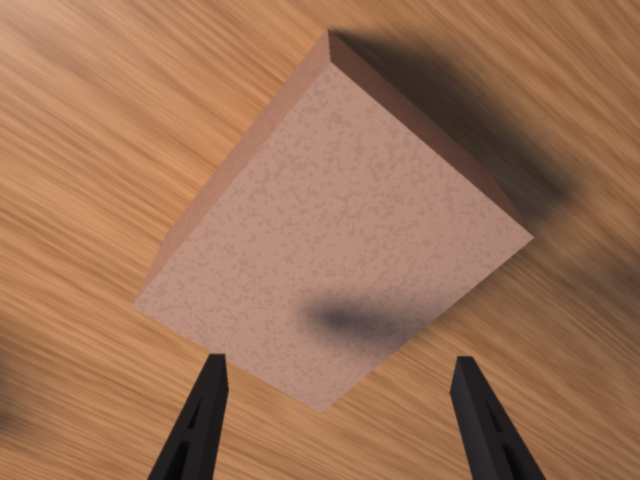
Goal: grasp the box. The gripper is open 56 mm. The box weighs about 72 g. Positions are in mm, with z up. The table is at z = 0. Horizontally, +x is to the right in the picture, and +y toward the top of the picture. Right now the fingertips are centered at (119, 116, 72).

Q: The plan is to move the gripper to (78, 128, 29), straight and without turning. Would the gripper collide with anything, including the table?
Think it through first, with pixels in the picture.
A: Path of the gripper's tip: (340, 373) to (201, 242)
Height above the table: 72 mm to 29 mm
After 42 mm, a finger hits the box at (348, 298).
Answer: Yes

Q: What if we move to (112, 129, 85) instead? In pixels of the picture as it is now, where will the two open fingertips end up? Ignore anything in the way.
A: (177, 373) and (441, 376)

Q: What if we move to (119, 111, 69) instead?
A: (230, 379) and (448, 381)

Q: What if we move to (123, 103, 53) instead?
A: (252, 357) and (444, 359)
